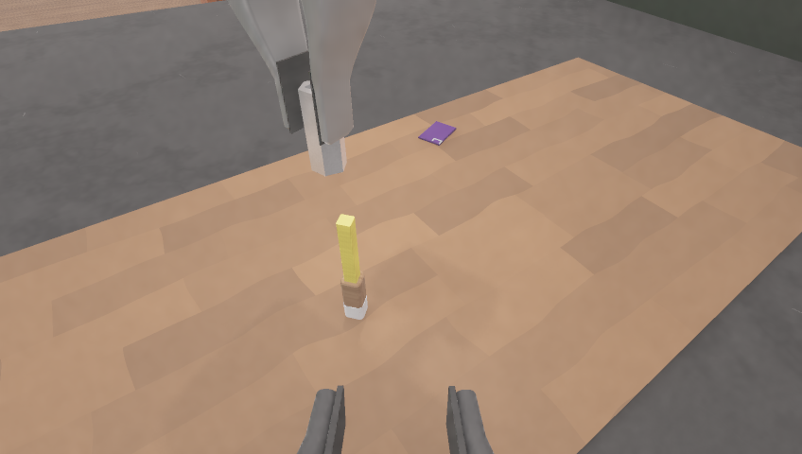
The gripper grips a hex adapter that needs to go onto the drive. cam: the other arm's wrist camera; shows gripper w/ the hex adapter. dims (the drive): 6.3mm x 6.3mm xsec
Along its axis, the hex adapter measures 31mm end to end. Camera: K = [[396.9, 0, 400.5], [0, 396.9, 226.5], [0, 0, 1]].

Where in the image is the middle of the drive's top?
[345, 220]
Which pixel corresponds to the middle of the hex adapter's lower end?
[329, 166]
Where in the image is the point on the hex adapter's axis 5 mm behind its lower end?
[328, 155]
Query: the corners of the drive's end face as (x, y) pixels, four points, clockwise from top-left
[340, 213], [355, 216], [350, 226], [335, 224]
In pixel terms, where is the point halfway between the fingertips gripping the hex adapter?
[319, 131]
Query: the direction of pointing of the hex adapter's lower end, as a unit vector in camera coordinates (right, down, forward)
[0.00, 0.76, 0.66]
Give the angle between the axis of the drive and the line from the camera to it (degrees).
47 deg
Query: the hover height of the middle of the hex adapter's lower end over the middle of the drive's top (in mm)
26.7 mm
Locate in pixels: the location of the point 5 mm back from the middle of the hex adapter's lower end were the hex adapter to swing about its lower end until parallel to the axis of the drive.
[328, 155]
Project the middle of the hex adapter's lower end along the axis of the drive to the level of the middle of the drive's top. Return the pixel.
[337, 218]
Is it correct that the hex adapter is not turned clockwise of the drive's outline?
No
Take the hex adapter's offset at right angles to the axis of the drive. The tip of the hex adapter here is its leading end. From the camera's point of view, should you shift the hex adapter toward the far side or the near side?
The near side
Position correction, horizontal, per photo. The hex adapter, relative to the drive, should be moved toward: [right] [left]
Right
